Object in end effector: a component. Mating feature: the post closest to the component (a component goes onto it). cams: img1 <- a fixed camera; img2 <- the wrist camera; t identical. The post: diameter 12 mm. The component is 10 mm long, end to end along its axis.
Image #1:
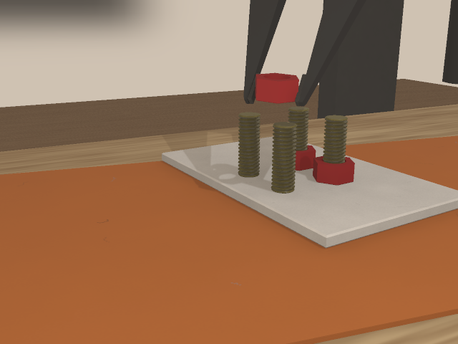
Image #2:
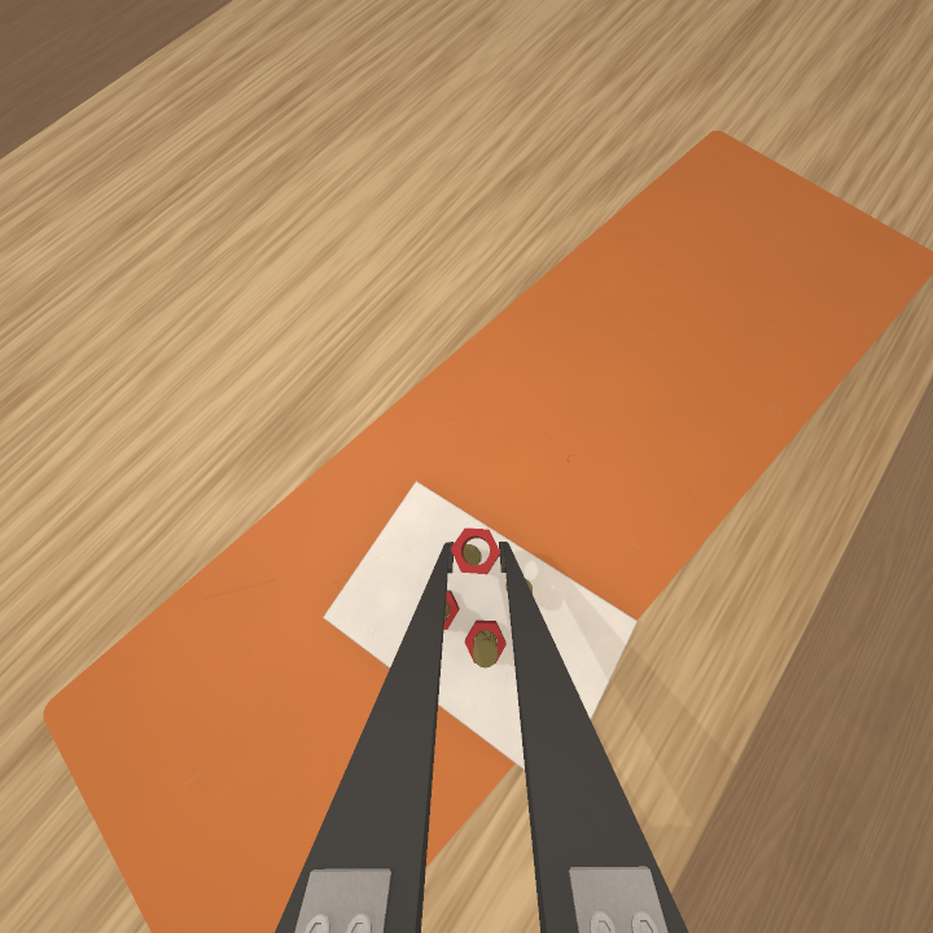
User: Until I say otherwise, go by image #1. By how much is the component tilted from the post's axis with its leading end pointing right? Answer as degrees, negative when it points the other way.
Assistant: -2
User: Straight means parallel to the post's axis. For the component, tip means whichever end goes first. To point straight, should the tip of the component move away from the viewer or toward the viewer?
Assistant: toward
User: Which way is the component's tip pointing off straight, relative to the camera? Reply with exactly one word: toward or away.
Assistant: away
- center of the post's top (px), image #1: (285,124)
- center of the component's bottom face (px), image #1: (275,98)
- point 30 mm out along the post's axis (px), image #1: (287,60)
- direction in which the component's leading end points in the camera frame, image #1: [-0.02, 0.94, 0.35]
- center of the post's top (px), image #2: (468,556)
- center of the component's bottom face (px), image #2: (477,552)
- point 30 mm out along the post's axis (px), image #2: (465,555)
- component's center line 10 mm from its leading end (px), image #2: (475,550)
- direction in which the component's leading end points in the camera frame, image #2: [0.08, 0.32, 0.95]
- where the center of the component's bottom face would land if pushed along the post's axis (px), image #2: (477,552)
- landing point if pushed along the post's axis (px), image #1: (275,124)
